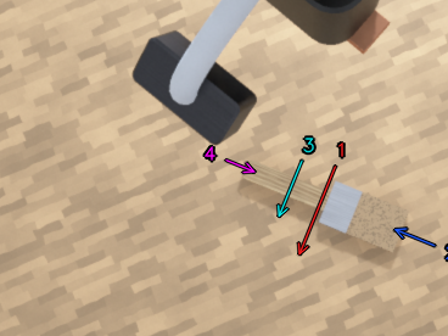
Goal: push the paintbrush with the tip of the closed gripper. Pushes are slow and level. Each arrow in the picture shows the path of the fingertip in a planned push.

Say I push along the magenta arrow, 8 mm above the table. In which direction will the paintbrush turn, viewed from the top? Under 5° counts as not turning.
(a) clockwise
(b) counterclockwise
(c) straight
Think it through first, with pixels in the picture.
The push goes from [226, 160] to [253, 171].
In the picture, it goes mostly right.
The center of mass is at [333, 204].
The push's line passes through the center of mass.
Pushing right, through the center of mass, slides it with almost no turn.
Answer: c
